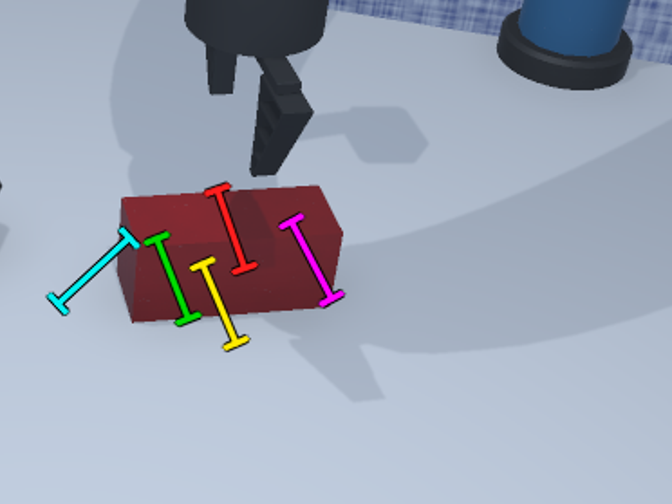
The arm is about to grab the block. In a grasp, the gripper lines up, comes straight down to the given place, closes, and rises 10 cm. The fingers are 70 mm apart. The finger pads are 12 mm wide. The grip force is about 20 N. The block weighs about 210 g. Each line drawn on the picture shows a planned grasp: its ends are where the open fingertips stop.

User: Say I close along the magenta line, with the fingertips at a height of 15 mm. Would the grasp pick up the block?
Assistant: Yes
